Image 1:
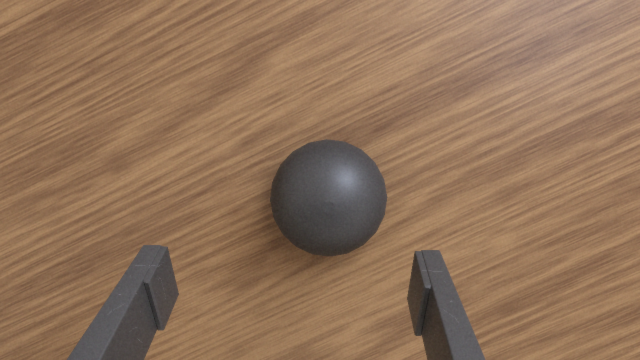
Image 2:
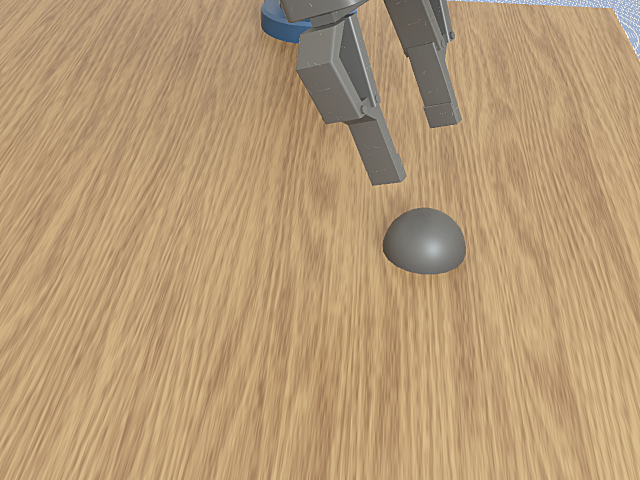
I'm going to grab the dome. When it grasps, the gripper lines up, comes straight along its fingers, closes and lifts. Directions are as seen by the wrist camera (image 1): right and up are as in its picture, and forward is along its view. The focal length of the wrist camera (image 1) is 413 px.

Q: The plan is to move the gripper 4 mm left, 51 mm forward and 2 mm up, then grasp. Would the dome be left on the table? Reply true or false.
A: true
